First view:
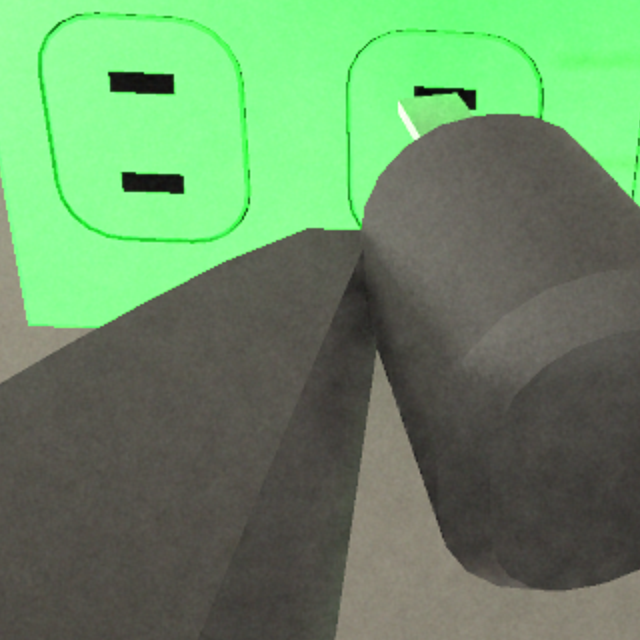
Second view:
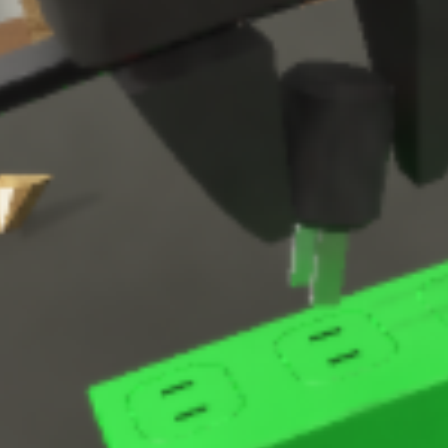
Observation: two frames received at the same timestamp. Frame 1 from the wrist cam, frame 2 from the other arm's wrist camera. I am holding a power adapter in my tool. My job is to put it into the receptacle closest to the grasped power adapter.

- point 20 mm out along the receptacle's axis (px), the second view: (316, 264)
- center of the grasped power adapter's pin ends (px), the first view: (427, 156)
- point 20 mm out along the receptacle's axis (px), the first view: (433, 223)
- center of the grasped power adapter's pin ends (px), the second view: (313, 295)
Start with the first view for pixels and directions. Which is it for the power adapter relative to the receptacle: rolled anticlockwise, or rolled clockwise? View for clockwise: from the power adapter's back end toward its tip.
anticlockwise
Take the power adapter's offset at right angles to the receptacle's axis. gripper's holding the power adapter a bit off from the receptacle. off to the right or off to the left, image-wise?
to the left
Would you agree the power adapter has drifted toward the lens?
Yes
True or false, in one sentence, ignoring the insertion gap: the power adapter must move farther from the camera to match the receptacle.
True, it must move farther from the camera.
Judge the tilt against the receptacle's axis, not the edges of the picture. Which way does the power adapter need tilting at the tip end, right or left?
Right
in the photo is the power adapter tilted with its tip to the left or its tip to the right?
left
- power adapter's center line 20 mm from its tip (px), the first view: (482, 247)
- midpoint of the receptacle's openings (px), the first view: (444, 147)
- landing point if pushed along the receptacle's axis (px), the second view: (324, 341)
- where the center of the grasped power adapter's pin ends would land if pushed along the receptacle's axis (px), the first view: (434, 118)
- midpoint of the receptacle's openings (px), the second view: (334, 345)
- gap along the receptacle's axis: 11 mm
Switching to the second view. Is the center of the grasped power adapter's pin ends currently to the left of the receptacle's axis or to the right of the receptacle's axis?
left
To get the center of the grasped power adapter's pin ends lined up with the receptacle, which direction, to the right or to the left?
right
